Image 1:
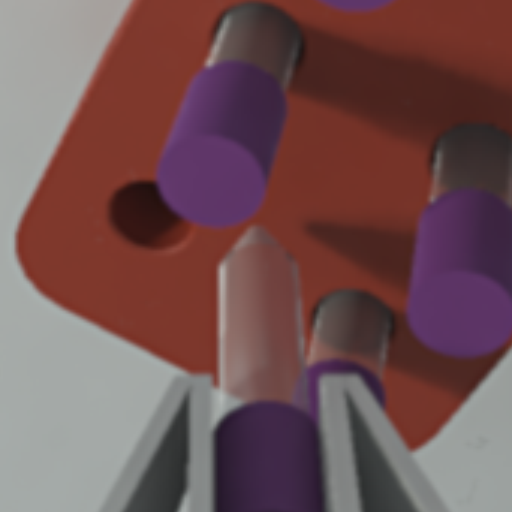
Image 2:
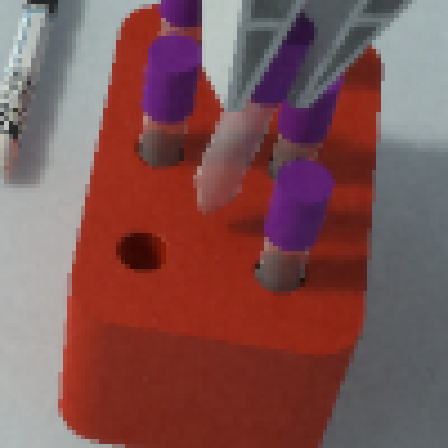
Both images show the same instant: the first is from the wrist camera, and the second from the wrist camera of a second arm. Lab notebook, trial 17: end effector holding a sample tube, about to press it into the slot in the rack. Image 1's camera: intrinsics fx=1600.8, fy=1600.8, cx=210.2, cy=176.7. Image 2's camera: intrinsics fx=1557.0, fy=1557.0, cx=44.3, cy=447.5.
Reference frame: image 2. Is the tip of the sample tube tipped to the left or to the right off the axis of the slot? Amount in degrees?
left, 10°
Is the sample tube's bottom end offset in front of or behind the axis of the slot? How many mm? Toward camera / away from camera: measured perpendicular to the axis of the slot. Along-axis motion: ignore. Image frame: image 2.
behind, 8 mm
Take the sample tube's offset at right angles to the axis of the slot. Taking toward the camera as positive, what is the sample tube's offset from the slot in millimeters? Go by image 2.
-8 mm
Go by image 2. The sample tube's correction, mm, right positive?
-10 mm
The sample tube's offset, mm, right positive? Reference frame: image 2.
10 mm
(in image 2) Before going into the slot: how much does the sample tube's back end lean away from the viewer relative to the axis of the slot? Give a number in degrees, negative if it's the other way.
5
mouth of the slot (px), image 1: (151,217)
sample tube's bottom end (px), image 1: (257,233)
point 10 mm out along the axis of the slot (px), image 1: (130,270)
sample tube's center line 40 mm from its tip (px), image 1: (268,500)
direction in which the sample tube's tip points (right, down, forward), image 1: [0.00, -0.56, 0.83]
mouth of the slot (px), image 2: (143,250)
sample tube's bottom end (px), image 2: (204,211)
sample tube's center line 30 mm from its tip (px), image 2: (255,95)
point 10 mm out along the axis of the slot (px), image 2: (148,216)
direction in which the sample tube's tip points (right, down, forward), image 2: [-0.22, 0.55, 0.80]
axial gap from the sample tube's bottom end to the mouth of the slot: 4 mm
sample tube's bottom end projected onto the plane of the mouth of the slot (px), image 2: (201,226)
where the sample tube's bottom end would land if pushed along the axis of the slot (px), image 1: (263,210)
